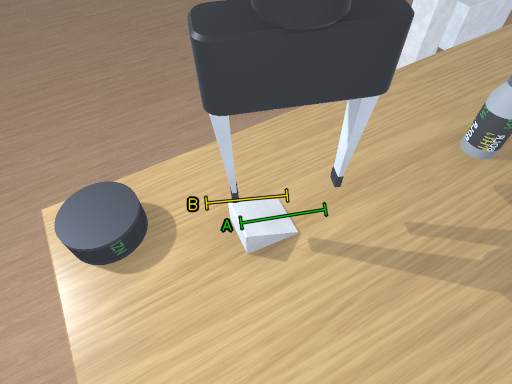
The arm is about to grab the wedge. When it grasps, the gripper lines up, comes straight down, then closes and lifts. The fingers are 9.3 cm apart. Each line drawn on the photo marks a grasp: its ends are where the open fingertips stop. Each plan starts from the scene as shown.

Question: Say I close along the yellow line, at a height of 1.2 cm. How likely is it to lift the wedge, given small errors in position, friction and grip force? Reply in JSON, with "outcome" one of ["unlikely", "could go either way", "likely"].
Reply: {"outcome": "unlikely"}

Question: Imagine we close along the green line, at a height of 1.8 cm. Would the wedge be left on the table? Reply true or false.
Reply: true
